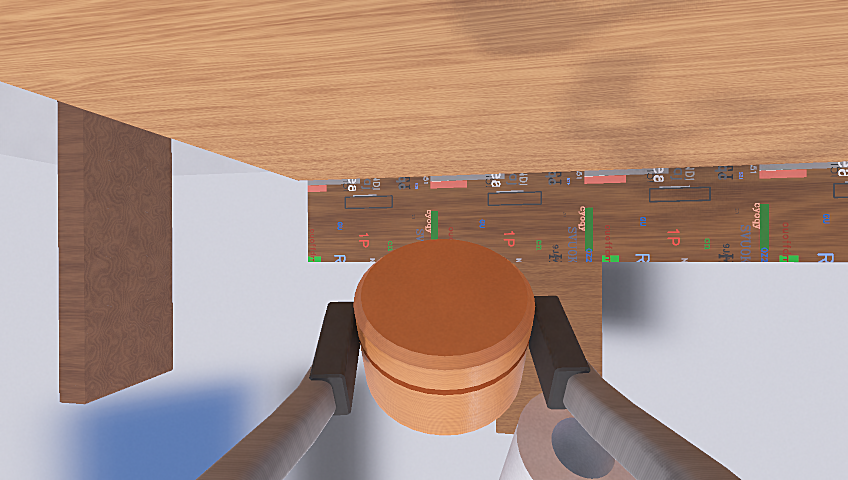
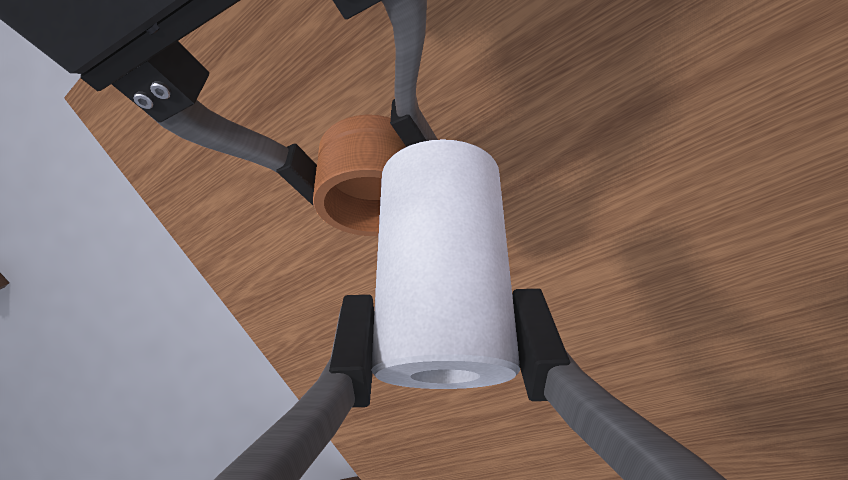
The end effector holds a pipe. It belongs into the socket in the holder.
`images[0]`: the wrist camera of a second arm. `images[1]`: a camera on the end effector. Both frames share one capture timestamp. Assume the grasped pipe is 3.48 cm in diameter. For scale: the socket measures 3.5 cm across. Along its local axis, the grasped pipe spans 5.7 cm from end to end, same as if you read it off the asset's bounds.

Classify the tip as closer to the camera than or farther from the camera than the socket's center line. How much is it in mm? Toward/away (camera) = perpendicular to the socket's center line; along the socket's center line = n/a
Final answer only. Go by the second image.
closer, 33 mm
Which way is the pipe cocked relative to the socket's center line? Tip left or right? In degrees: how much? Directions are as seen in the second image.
right, 1.8 deg
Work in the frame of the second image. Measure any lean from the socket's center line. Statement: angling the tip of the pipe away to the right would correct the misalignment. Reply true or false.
false
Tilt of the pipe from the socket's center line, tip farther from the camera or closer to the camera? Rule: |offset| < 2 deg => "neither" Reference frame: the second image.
closer
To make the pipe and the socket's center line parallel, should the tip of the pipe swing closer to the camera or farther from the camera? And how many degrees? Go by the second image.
farther, 2.7 deg
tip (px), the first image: [582, 446]
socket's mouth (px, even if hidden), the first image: [442, 361]
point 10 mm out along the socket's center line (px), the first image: [442, 382]
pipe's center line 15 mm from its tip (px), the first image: [569, 470]
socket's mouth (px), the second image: [370, 206]
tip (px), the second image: [440, 179]
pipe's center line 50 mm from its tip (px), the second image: [444, 346]
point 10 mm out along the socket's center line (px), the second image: [370, 228]
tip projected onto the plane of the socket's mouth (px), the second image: [437, 144]
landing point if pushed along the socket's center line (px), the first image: [595, 417]
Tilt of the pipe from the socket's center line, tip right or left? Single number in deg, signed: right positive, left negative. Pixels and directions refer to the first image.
3.2
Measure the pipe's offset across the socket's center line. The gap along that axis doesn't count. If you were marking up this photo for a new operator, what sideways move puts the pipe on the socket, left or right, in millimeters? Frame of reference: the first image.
Left, 40 mm
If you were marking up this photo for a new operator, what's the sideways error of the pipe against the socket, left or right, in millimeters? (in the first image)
Right, 40 mm
